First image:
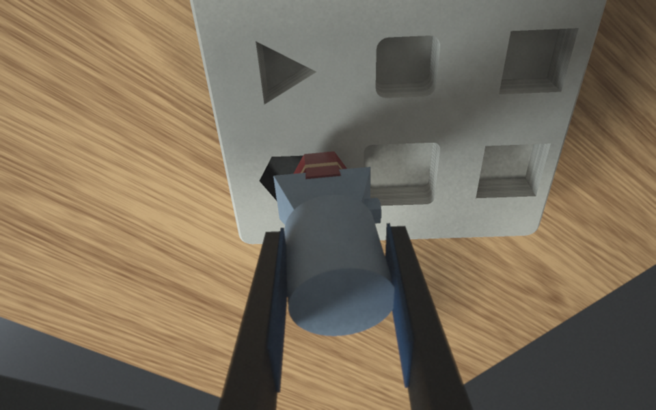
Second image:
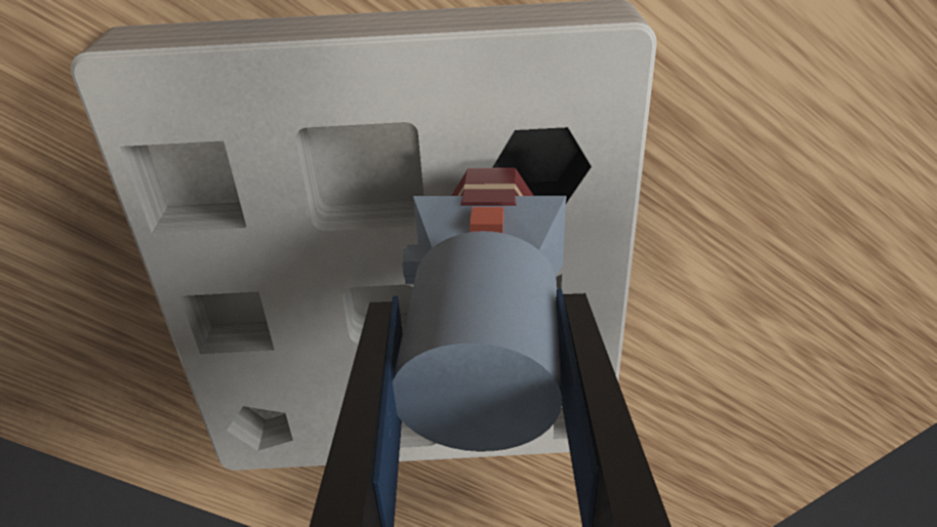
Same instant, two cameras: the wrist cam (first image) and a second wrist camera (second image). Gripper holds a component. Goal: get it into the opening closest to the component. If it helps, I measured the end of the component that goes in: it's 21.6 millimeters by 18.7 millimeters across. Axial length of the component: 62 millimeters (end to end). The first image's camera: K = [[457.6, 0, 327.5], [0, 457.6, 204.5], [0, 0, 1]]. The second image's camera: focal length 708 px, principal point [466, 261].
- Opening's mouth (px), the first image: [290, 179]
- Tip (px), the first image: [320, 173]
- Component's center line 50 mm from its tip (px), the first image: [336, 270]
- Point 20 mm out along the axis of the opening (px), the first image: [286, 211]
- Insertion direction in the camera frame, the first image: [0.00, -0.60, 0.80]
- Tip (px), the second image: [492, 201]
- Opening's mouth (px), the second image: [540, 169]
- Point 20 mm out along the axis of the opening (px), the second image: [551, 214]
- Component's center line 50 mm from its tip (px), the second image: [480, 348]
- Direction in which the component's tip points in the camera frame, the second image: [0.07, -0.58, 0.81]
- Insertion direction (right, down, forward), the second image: [-0.03, -0.58, 0.81]
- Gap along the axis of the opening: 4.7 mm
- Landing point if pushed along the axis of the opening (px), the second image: [491, 191]
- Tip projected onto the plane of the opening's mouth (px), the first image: [320, 167]
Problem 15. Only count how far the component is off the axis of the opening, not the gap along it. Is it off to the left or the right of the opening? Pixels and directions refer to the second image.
left
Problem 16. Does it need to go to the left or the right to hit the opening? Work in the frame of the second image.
right
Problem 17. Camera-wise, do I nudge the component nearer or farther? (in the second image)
nearer
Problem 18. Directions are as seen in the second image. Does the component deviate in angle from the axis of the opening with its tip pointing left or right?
Right
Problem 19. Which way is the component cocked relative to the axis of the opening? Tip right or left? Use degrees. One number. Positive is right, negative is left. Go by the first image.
-6
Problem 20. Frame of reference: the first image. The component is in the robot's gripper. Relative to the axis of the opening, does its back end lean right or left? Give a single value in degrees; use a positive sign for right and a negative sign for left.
6
